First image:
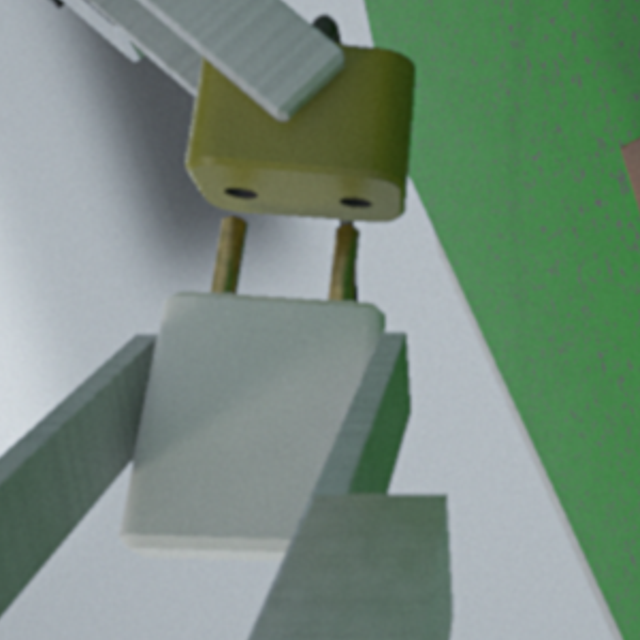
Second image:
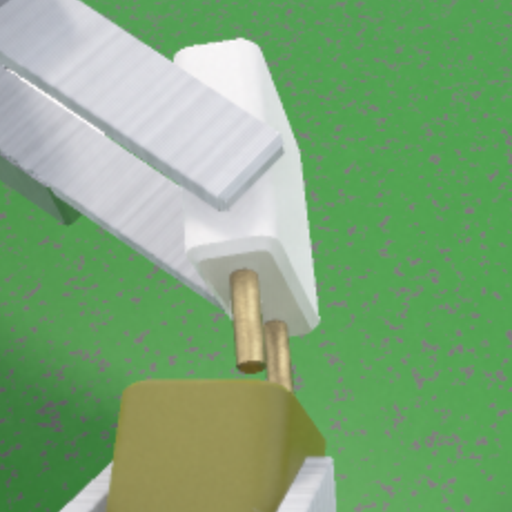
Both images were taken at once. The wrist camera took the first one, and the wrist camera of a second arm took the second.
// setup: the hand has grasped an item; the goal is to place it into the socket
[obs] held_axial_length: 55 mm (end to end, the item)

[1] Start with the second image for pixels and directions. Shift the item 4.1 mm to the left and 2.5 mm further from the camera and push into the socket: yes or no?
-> No. Swing the item's rear end 9° to the right and 3° nearer to the camera, pivoting on its tip. Then make that move, and slide it straight in.
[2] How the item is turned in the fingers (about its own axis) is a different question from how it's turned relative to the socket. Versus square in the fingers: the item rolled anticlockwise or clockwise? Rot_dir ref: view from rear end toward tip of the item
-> clockwise
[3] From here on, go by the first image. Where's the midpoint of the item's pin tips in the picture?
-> [292, 224]
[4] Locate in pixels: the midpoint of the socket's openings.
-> [298, 198]
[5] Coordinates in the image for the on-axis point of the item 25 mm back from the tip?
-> [273, 362]
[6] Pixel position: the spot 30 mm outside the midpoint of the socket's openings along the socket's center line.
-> [277, 375]
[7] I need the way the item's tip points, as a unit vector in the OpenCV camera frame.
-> [0.01, -0.90, 0.44]
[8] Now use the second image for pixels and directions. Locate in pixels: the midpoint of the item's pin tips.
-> [268, 391]
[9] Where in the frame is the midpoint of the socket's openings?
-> [238, 413]
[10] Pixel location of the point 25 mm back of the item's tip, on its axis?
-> [255, 251]
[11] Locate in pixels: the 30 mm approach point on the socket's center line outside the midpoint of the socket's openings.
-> [255, 242]
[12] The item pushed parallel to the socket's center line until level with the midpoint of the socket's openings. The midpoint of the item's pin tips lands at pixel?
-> [266, 410]
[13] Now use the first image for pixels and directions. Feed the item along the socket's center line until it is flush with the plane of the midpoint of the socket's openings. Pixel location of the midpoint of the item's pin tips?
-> [294, 206]
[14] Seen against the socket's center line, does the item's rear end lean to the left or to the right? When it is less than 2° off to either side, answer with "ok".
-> ok
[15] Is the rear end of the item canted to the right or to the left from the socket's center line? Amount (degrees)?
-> 1° left
